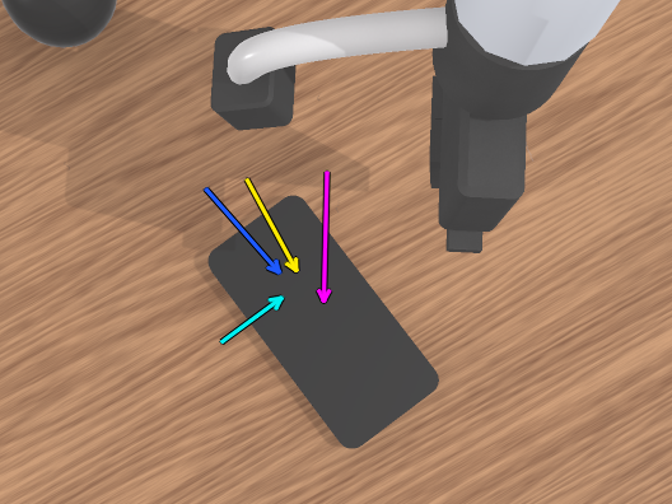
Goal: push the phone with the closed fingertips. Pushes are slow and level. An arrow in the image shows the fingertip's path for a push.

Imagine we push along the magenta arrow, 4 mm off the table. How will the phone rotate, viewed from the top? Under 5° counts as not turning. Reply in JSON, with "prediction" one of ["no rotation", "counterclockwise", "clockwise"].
{"prediction": "counterclockwise"}
